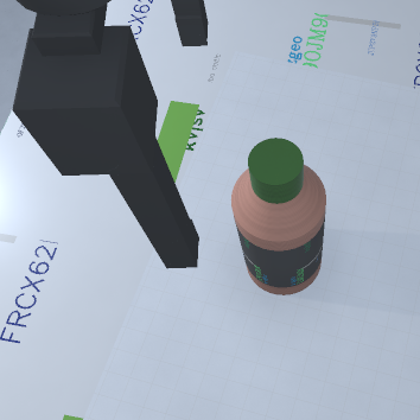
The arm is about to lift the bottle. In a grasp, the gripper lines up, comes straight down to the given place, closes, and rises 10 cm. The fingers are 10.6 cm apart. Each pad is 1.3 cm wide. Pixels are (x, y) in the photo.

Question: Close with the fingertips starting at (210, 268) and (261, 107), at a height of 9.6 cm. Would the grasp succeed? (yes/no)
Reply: no
